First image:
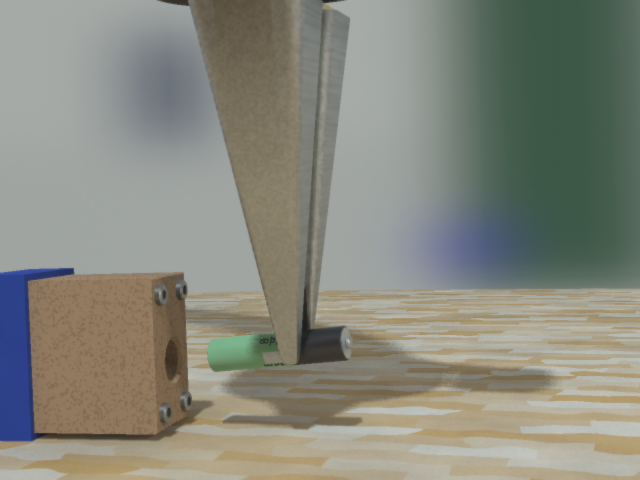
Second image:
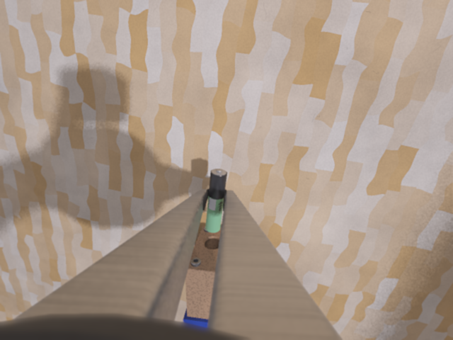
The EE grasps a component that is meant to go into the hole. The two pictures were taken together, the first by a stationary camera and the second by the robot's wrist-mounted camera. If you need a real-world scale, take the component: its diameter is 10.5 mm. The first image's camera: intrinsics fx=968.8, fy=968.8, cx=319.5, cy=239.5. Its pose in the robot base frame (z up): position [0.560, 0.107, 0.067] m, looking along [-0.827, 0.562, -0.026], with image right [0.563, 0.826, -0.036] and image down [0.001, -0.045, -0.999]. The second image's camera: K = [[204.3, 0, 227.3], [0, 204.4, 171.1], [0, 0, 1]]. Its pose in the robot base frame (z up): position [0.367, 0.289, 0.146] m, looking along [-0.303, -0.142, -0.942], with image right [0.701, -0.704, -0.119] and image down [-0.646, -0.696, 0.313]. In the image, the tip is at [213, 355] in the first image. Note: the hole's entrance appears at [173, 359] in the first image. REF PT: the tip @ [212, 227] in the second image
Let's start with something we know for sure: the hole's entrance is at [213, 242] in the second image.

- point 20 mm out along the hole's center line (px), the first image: [234, 359]
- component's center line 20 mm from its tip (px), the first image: [272, 349]
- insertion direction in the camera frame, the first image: [-0.98, 0.03, 0.22]
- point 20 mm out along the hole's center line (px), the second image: [213, 218]
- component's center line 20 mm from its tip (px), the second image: [215, 204]
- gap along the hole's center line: 13 mm
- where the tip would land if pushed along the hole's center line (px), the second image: [212, 243]
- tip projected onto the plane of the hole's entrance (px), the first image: [173, 355]
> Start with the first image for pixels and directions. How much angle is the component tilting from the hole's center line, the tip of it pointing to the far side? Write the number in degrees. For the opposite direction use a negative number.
7
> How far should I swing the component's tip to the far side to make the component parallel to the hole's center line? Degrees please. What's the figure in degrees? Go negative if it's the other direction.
-7
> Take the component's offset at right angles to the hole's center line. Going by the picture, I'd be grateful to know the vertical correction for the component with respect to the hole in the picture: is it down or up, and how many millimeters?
Down, 1 mm
